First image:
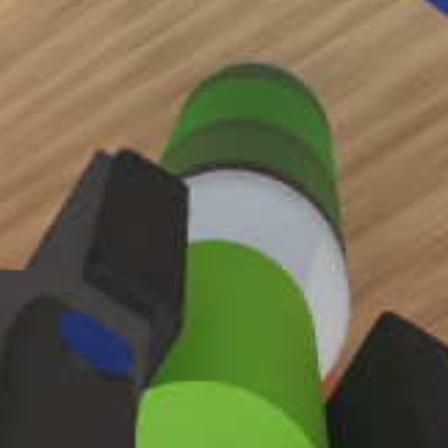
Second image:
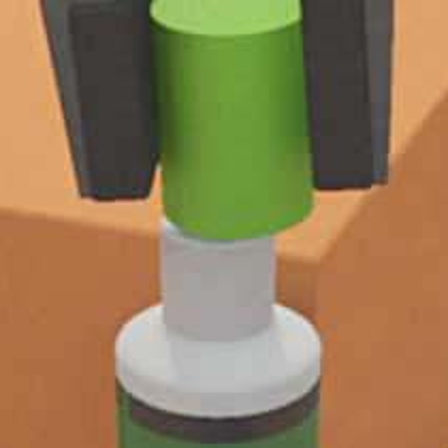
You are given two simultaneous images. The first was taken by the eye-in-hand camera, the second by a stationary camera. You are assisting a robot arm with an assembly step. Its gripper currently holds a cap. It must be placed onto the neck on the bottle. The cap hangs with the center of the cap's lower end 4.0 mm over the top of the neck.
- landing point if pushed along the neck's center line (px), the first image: (217,322)
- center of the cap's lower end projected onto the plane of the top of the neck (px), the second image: (238,236)
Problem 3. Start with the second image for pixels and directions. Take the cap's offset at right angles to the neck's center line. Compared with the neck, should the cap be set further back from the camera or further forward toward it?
Further back
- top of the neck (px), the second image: (218,222)
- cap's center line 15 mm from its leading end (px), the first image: (206,429)
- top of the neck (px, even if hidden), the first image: (220,375)
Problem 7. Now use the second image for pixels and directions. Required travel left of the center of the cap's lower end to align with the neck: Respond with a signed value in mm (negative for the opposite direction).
3
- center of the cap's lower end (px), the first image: (214,341)
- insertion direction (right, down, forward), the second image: [0.01, 0.84, 0.54]
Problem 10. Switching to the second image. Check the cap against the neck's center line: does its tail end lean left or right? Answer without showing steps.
left
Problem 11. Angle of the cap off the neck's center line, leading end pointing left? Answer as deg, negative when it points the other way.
-2
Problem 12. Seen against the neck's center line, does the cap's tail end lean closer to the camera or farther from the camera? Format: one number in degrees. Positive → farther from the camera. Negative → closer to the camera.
0
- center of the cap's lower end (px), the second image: (238,207)
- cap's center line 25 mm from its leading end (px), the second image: (231,18)
